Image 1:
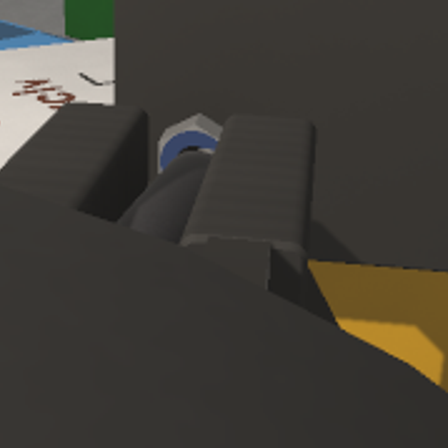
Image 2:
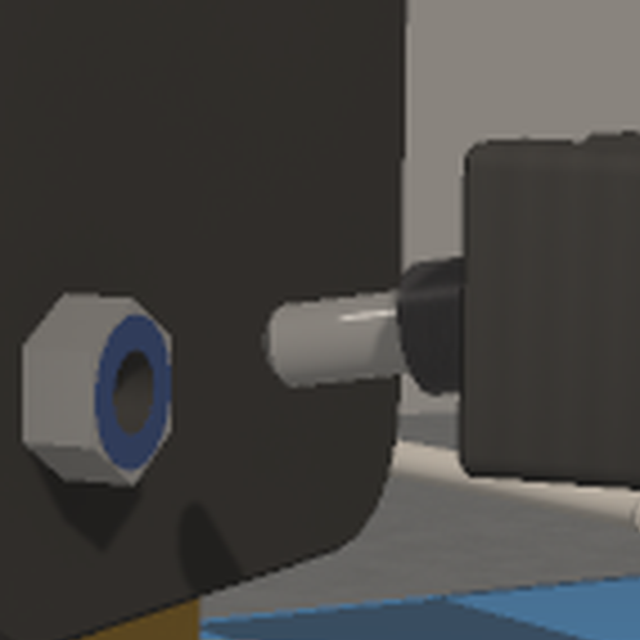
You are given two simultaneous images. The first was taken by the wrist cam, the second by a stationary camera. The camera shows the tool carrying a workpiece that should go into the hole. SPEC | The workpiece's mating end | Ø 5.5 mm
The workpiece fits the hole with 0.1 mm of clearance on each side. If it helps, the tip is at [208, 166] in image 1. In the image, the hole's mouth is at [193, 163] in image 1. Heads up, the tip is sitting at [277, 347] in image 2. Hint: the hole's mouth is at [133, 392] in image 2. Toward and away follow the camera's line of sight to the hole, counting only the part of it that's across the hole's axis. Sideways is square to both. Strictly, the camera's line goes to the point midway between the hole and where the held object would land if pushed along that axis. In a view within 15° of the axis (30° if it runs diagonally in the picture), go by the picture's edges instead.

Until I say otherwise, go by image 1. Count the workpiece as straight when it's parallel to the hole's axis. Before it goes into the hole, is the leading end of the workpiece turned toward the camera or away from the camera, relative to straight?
away

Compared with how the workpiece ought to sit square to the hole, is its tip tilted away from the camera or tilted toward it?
Away from the camera

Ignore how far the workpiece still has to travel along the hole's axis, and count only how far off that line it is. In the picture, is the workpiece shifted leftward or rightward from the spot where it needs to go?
It's shifted rightward.

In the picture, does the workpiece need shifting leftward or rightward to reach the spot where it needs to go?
It needs shifting leftward.

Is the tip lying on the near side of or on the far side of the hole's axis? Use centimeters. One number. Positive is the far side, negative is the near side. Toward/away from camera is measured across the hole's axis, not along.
-0.42

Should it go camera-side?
No.
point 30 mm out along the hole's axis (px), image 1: [154, 256]
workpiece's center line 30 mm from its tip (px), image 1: [169, 224]
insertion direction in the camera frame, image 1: [0.09, -0.30, 0.95]
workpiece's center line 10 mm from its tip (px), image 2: [412, 330]
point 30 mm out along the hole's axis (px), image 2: [550, 425]
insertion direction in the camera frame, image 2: [-0.96, -0.09, 0.27]
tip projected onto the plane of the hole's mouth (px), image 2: [157, 338]
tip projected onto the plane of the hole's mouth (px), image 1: [216, 144]
